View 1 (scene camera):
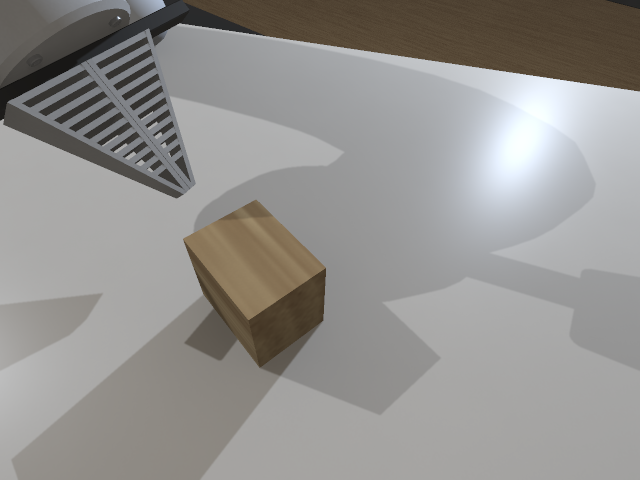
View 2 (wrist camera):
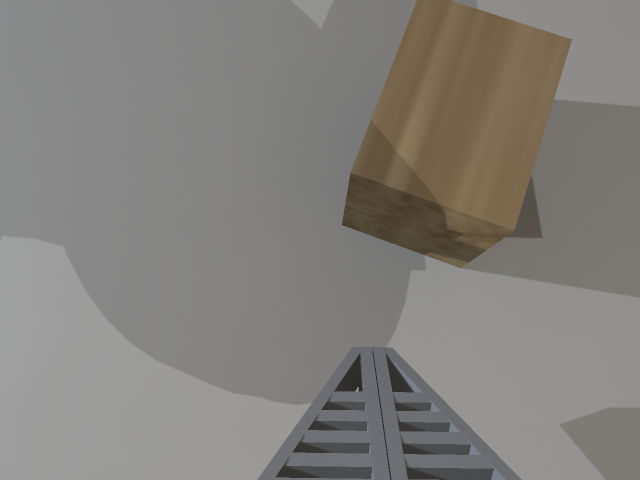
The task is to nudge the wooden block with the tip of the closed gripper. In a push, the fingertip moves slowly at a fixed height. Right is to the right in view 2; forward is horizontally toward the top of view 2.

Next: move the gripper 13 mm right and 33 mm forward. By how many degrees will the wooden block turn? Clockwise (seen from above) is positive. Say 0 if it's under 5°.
0

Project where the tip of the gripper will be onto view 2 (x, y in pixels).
(428, 198)
